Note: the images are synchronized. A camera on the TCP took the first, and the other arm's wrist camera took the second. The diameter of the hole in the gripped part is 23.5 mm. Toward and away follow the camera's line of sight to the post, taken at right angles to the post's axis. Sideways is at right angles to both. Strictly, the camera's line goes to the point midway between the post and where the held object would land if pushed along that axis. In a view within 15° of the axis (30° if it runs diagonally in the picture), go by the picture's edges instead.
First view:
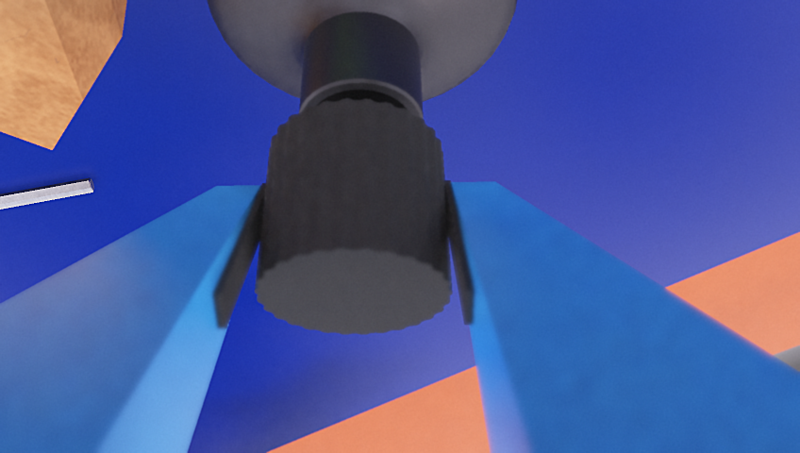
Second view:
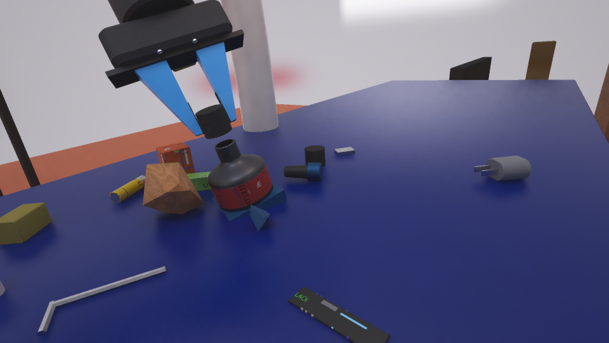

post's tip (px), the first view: [361, 124]
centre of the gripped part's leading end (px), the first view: [356, 157]
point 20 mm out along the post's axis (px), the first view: [359, 222]
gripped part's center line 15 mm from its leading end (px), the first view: [355, 238]
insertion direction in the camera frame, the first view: [-0.02, -0.85, 0.52]
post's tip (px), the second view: [224, 143]
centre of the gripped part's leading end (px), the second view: [218, 132]
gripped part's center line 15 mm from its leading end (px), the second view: [212, 118]
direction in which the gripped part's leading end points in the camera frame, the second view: [0.26, 0.85, 0.46]
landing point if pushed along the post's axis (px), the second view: [223, 142]
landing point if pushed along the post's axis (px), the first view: [357, 105]

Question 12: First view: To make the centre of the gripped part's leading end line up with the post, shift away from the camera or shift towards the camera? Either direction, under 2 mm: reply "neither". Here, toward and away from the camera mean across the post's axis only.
away

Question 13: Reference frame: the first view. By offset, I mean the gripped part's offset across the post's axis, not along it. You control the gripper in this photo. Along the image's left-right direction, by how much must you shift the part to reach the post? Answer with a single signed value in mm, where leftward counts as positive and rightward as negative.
-0.6 mm

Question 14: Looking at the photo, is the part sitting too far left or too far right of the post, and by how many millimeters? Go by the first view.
Too far left, 0.6 mm

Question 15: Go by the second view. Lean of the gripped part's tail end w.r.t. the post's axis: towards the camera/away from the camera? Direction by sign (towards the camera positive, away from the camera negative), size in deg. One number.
0
